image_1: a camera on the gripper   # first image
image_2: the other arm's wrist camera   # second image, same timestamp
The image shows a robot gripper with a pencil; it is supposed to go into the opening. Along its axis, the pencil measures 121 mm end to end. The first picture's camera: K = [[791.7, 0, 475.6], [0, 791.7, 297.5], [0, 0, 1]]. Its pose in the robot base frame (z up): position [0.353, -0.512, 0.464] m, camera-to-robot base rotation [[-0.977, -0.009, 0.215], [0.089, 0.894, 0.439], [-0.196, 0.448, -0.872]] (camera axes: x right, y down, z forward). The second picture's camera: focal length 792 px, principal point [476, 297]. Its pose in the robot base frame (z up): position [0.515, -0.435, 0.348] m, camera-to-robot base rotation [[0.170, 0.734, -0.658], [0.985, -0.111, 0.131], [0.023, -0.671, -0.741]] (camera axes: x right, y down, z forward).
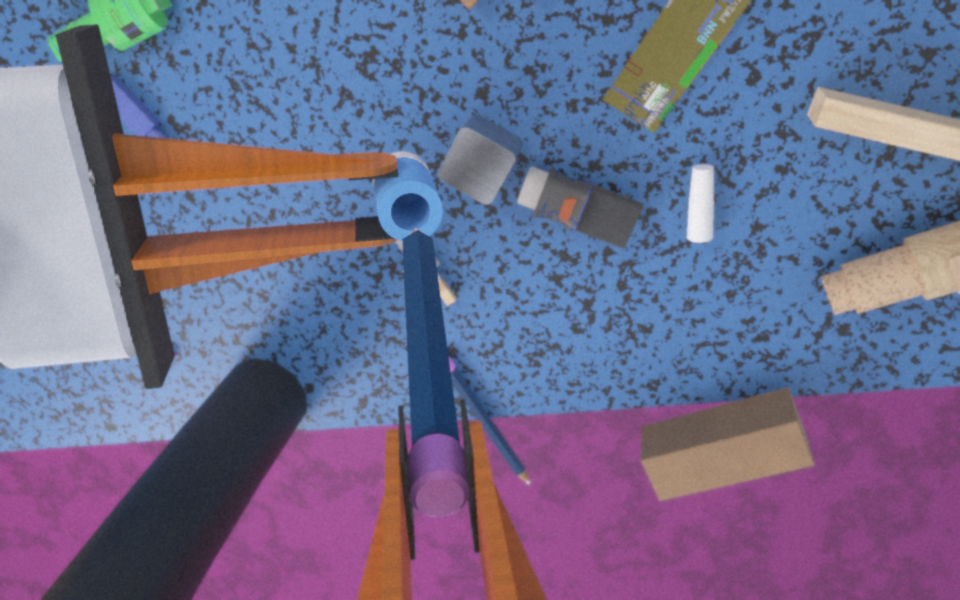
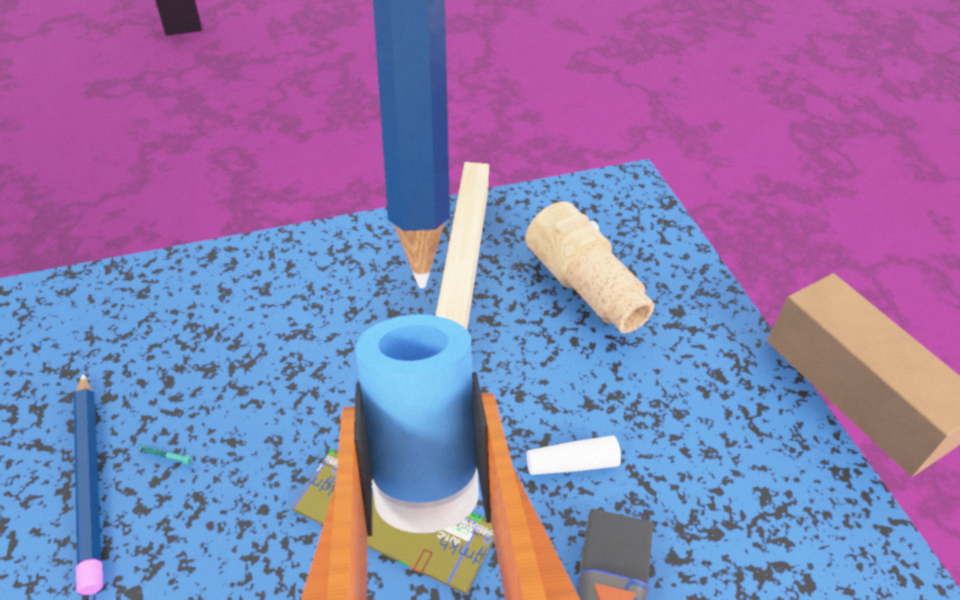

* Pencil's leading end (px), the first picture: [416, 230]
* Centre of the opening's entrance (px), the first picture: [410, 211]
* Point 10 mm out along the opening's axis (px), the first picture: [413, 222]
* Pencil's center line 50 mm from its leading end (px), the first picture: [423, 305]
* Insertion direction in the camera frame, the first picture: [-0.16, -0.42, 0.89]
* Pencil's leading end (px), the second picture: [422, 286]
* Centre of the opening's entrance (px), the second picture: [413, 342]
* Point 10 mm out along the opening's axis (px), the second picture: [409, 291]
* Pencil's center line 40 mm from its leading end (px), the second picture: [411, 48]
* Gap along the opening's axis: 11 mm
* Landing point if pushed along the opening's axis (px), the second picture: [426, 339]
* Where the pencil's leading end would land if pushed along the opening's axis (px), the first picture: [413, 218]
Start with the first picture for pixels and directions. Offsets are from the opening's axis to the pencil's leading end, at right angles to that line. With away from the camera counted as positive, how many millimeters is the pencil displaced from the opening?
2 mm
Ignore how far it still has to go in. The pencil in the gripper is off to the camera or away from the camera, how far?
Away from the camera, 2 mm.
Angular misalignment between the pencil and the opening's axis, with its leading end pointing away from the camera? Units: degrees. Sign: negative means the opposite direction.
-1
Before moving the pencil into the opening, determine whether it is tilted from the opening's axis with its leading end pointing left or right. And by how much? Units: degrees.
Right, 4 deg
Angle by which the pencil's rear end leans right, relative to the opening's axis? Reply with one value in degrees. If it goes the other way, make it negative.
-4
